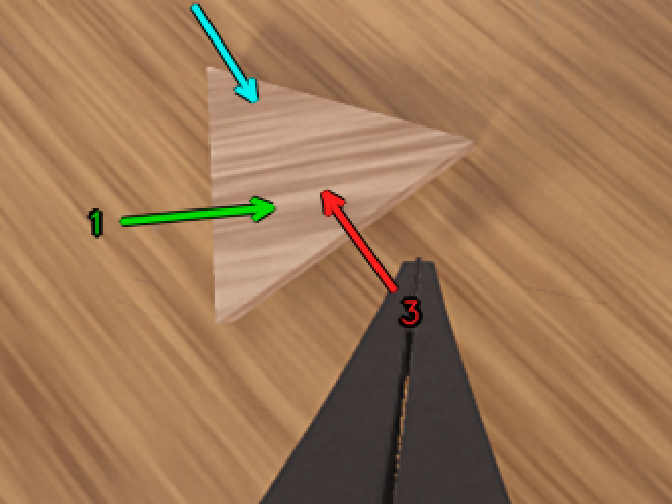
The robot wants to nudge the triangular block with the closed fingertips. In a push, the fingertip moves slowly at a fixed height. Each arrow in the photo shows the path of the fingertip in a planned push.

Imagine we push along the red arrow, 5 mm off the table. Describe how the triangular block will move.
It slides along with almost no turn.
